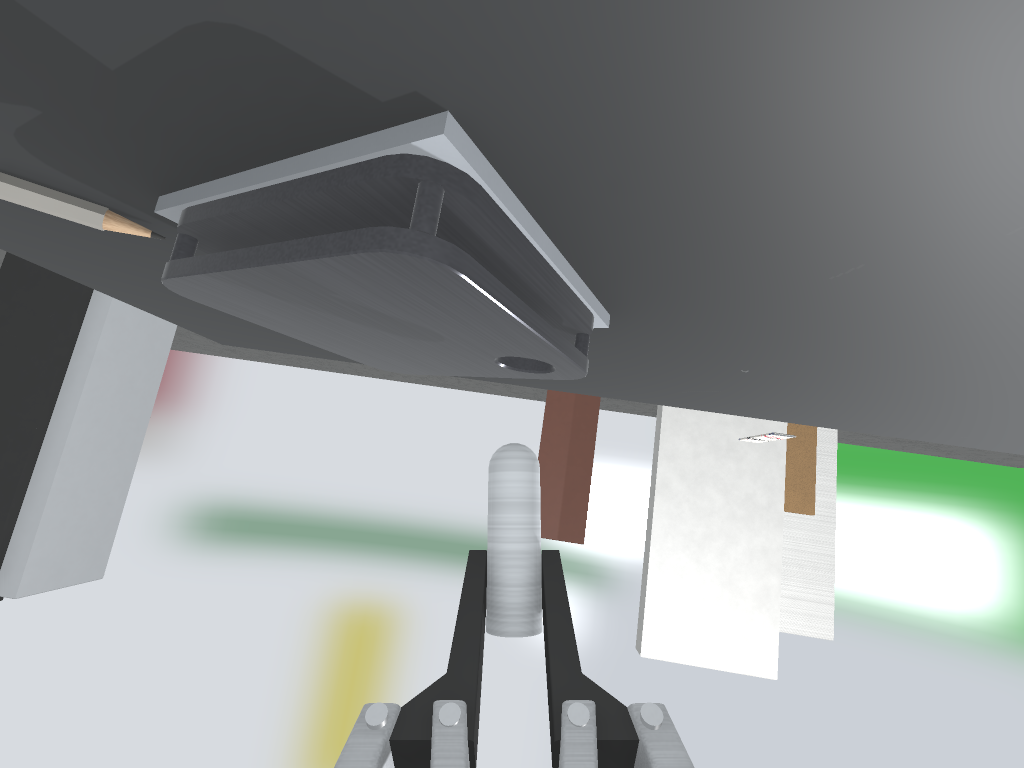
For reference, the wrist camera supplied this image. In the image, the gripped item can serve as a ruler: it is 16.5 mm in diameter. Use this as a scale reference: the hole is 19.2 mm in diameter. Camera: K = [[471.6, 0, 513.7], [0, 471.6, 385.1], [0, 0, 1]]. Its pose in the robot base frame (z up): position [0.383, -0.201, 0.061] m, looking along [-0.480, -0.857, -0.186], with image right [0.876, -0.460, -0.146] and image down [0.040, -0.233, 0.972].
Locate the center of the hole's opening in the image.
(524, 365)
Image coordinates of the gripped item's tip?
(514, 443)
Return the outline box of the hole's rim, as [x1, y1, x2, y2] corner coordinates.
[496, 357, 553, 372]
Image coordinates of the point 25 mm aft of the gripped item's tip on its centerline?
(514, 524)
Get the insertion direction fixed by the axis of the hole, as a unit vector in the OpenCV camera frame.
[0.15, -0.97, 0.19]
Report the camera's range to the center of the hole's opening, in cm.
15.7 cm
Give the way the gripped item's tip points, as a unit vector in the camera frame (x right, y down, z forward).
[0.00, -0.96, 0.27]
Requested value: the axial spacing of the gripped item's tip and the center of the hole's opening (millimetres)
26.1 mm
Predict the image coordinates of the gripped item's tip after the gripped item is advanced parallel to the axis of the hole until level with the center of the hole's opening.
(525, 365)
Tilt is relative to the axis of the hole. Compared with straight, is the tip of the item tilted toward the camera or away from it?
The tip is tilted 5° away from the camera.
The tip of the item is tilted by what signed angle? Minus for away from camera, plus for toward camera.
-5°
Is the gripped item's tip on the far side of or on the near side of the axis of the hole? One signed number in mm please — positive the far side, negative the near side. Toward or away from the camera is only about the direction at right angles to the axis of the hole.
0.5
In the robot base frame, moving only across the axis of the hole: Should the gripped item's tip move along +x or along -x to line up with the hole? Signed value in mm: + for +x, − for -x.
0.0
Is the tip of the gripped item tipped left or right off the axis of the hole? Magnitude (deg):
left, 8°
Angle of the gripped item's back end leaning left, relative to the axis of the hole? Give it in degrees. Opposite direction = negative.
-8
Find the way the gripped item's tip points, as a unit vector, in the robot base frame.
[-0.17, -0.01, -0.99]
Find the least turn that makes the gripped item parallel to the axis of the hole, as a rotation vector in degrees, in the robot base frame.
[1, -10, 0]
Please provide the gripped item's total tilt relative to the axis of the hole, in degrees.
10°
